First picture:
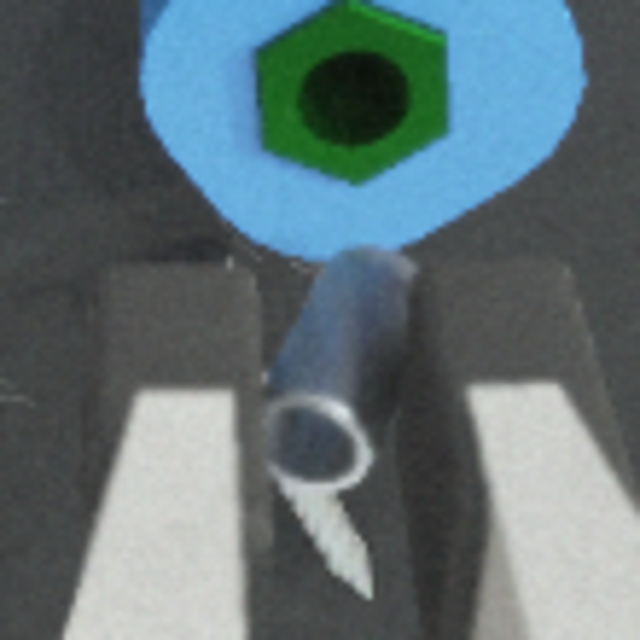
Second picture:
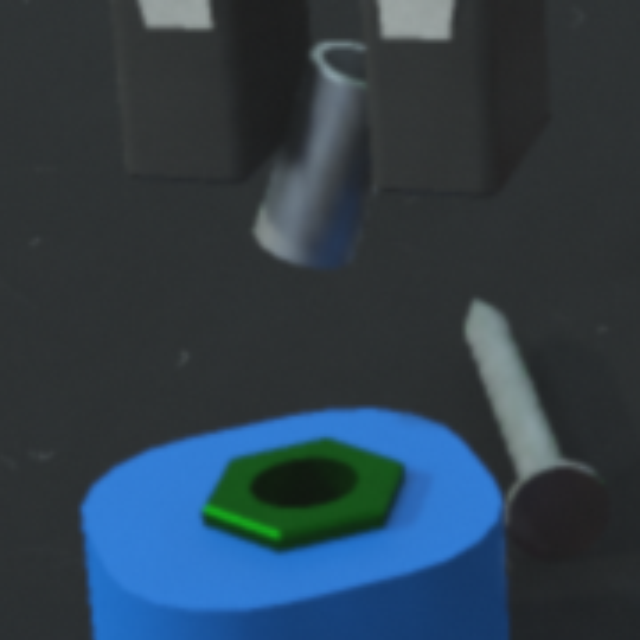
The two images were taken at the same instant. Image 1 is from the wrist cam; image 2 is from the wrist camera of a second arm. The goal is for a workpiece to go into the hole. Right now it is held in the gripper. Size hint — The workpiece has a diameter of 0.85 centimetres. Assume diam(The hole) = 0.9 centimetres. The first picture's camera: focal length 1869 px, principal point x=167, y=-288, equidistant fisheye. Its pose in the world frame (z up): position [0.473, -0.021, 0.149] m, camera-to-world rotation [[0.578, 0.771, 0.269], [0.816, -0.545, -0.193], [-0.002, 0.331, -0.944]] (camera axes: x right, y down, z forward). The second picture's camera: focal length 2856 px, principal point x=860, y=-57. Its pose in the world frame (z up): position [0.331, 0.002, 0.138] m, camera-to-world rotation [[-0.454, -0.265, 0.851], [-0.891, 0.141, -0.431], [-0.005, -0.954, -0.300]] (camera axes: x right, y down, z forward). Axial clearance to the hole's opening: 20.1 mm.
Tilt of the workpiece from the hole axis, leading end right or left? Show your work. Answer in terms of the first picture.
Leading end at x=375, y=293
10 mm back along its center line: x=336, y=382
If it were straight, that would be at x=389, y=383
The difference has a component of 51.6 px left
At about 15.23 px/mm, that's 51.6 / 15.23 = 3.4 mm
Its rear end leans asin(3.4 / 10) = 20° that way, so its leading end points right
Answer: Right
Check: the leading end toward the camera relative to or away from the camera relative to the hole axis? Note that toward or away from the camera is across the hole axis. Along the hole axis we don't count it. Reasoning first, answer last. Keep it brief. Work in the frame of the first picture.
The first picture: leading end at x=375, y=293, hole at x=354, y=99
The second picture: leading end at x=305, y=241, hole at x=304, y=482
Let g be the gap along the axis, d the offset away from the first picture's camera, and s the offset to the right in the first picture
s ≈ -0.7 mm
In the first picture it looks 13.9 mm out along the axis: 0.52 g + 0.85 d = 13.9
In the second picture it looks 19.5 mm out along the axis: 0.89 g + 0.45 d + 0.08 s = 19.5
Solving: g = 19.8 mm, d = 4.2 mm
Answer: Away
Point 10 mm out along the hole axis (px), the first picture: x=366, y=168
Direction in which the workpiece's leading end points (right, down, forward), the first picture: [0.34, -0.34, 0.88]
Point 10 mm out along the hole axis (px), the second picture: x=296, y=373
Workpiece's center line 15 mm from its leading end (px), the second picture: x=356, y=82
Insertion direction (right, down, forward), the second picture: [0.01, 0.95, 0.30]
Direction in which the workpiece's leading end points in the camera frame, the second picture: [-0.33, 0.89, 0.30]
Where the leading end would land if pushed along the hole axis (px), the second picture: x=320, y=460
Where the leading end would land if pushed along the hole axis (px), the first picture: x=351, y=142
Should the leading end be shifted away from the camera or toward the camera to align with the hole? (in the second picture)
Toward
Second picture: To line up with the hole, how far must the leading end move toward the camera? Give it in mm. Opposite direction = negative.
3.7
